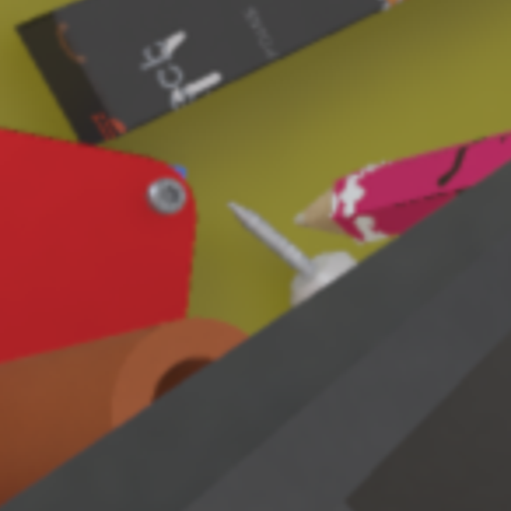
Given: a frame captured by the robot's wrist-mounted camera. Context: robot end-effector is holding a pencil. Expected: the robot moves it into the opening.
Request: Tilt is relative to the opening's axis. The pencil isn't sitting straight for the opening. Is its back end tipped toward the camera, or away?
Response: Away
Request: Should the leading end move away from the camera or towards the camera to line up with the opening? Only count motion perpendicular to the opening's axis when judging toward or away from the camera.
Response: away
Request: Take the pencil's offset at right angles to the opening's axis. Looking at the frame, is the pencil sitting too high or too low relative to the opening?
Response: Too high
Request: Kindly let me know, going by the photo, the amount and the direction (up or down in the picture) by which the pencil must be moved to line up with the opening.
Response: Down, 16.1 mm
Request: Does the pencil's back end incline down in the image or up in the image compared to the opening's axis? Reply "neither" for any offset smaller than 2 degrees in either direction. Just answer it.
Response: neither
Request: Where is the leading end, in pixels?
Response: (297, 221)
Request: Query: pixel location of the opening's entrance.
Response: (199, 405)
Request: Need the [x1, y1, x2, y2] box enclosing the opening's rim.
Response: [153, 357, 243, 453]
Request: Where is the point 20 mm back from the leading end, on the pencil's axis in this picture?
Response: (441, 186)
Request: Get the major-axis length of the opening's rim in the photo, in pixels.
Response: 97 px
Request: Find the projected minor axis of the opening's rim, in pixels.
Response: 89 px
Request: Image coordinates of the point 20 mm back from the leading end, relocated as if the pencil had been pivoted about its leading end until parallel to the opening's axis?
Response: (434, 183)
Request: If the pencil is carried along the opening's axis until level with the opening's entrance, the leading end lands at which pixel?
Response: (151, 261)
